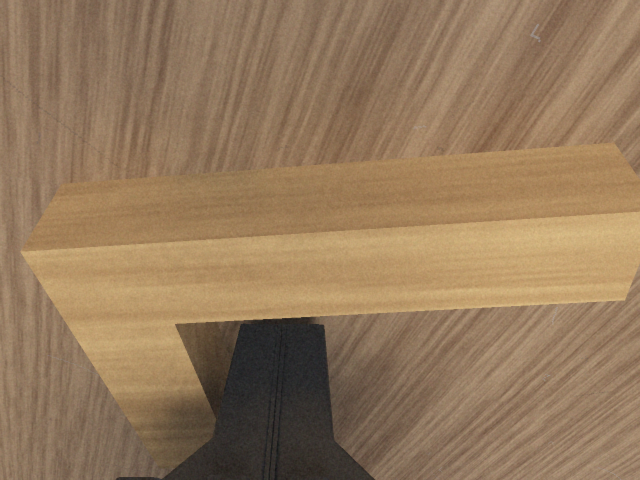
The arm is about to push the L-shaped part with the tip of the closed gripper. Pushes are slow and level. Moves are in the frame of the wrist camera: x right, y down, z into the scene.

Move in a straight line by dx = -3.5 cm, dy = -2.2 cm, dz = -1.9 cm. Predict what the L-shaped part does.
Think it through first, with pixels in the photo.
The push goes from (285, 357) to (90, 262).
In the photo, it goes mostly left.
The center of mass is at (265, 295). Projected to the push's height, it's at (265, 289).
The push's line passes below the center of mass.
Pushing left, below the center of mass, turns it clockwise.
Answer: It slides, and turns clockwise by about 30° (seen from above).

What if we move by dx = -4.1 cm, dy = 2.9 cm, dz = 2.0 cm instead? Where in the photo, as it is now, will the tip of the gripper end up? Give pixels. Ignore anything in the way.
(132, 452)

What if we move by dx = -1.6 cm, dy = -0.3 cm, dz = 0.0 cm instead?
(213, 341)
